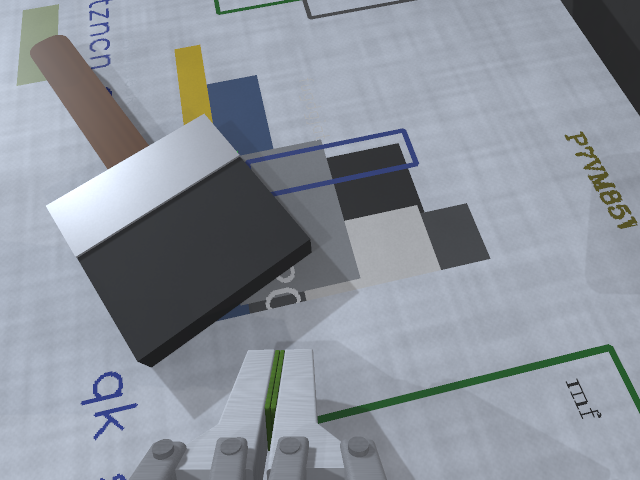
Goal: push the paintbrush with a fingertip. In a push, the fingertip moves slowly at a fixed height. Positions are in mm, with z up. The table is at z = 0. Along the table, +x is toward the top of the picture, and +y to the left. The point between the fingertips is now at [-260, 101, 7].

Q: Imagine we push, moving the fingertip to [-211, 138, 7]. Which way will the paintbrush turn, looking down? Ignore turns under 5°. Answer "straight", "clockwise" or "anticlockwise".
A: straight

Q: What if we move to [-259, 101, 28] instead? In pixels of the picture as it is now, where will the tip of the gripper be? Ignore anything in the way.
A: [274, 351]

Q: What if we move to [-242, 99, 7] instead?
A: [289, 314]

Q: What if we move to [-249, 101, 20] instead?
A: [278, 325]

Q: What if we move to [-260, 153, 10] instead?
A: [115, 368]

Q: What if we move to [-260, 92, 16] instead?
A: [306, 363]

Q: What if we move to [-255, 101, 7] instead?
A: [281, 352]

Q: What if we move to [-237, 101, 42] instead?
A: [271, 262]
